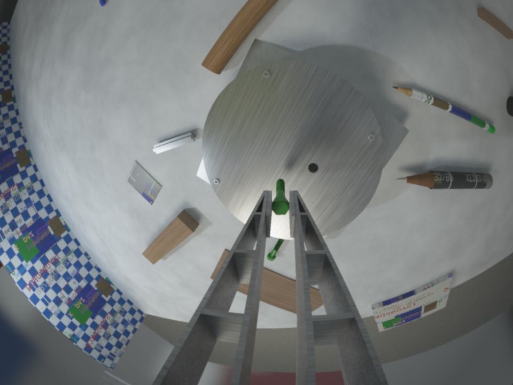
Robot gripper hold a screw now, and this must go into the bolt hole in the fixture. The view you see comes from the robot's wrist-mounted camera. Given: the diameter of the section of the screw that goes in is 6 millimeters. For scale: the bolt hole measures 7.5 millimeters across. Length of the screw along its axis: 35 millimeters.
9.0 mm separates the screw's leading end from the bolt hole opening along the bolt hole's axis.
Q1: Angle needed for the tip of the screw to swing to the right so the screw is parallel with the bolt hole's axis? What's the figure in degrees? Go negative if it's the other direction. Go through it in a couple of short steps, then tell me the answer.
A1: Tip at (280, 182)
30 mm back along its center line: (280, 204)
If it were straight, that would be at (269, 201)
The difference has a component of 11.3 px to the right
At about 1.74 px/mm, that's 11.3 / 1.74 = 6.5 mm
Its rear end leans asin(6.5 / 30) = 13° that way, so its tip points to the left
So: 13

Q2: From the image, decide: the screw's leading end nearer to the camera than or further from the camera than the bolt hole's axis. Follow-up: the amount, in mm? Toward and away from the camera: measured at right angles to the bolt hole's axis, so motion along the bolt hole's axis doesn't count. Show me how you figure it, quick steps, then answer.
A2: Tip at (280, 182), bolt hole at (313, 168)
Gap along the axis ≈ 9.0 mm
Pushed straight in, it lands at (283, 177)
Its miss has a component of 20.5 px further from the camera
Scale that way ≈ 1.29 px/mm
Offset = 20.5 / 1.29 = 15.9 mm
So: 15.9 mm further

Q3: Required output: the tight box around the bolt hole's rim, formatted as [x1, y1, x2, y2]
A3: [308, 162, 318, 172]

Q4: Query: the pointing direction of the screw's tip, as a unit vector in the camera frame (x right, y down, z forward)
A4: [0.11, -0.45, 0.88]

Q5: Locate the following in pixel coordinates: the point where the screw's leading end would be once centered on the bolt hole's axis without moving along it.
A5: (312, 172)

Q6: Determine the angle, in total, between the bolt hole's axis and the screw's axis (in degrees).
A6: 13

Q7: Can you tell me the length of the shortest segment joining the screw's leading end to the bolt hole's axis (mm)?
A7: 23.9
